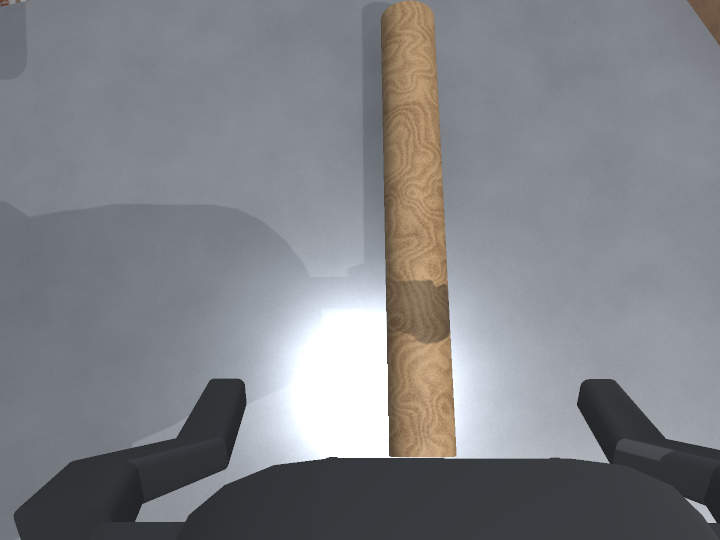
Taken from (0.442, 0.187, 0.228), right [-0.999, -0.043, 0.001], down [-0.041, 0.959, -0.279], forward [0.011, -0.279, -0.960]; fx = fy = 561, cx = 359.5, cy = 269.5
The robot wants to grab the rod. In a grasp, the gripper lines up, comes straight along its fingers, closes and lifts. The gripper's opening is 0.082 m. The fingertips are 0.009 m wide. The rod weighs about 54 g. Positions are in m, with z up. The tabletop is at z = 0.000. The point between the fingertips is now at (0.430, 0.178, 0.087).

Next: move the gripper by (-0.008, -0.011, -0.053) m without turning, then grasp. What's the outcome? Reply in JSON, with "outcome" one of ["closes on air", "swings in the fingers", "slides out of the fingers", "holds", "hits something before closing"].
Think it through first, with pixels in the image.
Open fingertips: (303, 373) and (542, 373)
Their height above the table: 0.034 m
Way in: clear.
Between the pads: nothing. They close 0.008 m short of it.
Answer: {"outcome": "closes on air"}
